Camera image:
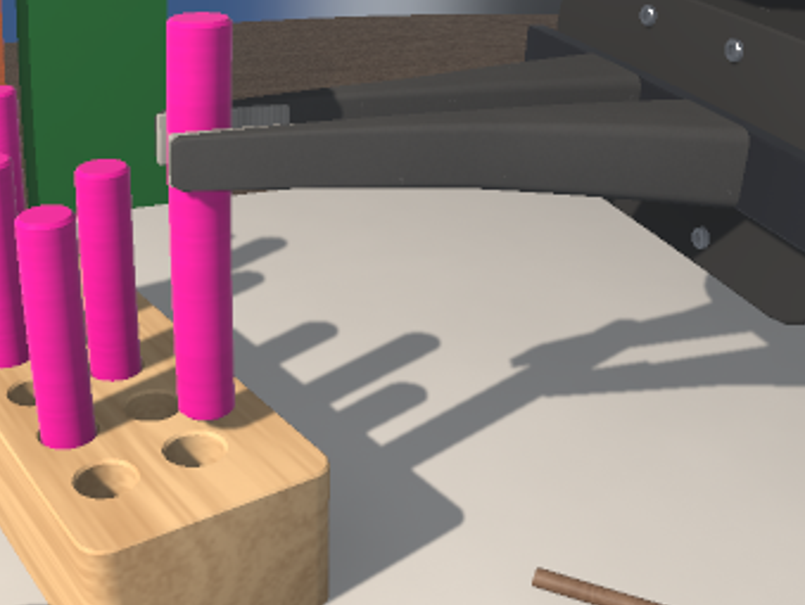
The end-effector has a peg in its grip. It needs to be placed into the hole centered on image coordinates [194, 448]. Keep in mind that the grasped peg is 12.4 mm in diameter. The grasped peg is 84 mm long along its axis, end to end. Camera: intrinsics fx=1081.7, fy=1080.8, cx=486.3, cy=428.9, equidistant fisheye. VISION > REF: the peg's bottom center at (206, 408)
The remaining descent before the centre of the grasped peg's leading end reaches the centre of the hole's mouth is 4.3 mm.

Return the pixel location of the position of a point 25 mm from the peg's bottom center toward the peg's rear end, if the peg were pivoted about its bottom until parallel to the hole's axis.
(202, 303)

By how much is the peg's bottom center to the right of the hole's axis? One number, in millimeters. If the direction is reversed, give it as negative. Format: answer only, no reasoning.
+3.1

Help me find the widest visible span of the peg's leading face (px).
49 px

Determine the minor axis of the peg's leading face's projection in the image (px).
25 px

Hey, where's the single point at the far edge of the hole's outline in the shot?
(194, 432)

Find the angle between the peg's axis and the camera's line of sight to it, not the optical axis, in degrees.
58.6°

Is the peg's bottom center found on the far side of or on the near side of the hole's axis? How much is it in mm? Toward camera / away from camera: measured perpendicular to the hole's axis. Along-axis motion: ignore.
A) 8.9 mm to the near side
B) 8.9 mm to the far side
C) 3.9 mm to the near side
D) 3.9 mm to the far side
B

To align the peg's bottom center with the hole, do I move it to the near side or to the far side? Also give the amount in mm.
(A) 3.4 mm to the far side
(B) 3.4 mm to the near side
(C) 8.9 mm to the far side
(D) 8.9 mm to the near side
D

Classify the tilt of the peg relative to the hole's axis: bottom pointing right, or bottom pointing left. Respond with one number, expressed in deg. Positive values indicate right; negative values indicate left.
0.0

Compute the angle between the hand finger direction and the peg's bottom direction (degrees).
90.0°

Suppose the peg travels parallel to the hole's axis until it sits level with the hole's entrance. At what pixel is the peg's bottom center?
(207, 424)

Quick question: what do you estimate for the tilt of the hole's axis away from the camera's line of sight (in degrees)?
56.7°
